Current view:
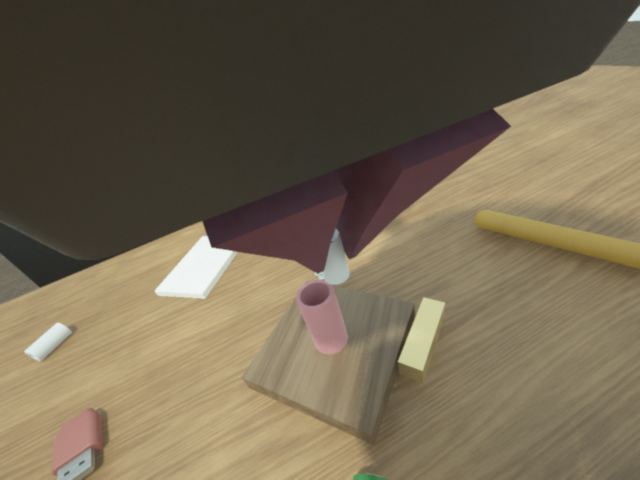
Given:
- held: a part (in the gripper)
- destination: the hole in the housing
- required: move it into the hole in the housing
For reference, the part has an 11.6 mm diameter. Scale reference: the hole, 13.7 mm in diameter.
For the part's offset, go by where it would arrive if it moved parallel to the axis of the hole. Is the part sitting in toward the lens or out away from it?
out

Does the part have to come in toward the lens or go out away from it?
in

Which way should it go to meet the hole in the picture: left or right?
Left

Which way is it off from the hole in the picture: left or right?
Right
